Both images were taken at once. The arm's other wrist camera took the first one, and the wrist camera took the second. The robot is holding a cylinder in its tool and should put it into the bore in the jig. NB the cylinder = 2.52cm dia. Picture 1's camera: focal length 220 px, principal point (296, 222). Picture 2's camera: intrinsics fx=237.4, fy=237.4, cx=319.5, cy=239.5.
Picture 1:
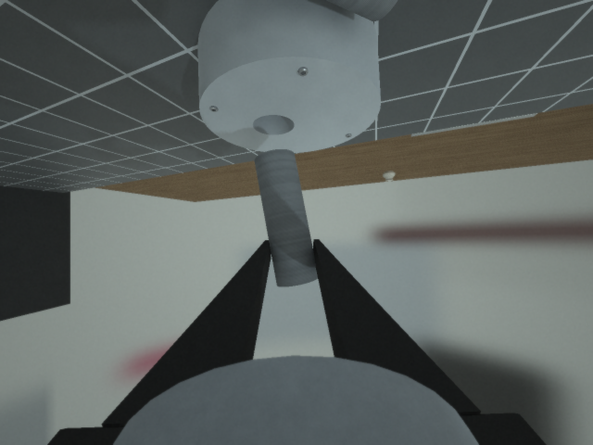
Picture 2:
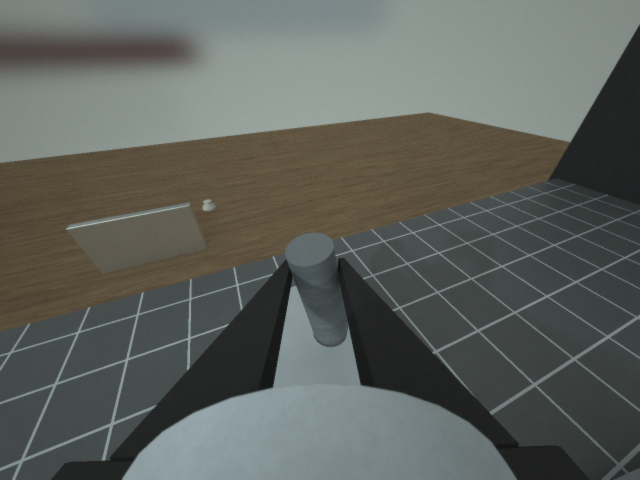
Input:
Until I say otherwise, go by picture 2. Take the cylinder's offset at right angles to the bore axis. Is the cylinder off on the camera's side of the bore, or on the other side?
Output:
the camera's side
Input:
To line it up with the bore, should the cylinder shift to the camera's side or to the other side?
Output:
the other side
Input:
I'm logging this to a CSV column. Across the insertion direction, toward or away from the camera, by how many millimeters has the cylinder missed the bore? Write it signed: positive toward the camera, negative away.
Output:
14
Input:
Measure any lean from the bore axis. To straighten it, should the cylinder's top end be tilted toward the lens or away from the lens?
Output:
Away from the lens, 3 degrees.
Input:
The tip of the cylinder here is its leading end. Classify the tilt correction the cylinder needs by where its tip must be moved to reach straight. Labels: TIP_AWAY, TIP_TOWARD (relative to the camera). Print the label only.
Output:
TIP_TOWARD
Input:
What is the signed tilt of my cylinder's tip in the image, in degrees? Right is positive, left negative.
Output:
8°
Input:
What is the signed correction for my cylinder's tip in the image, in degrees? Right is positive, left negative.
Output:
-8°
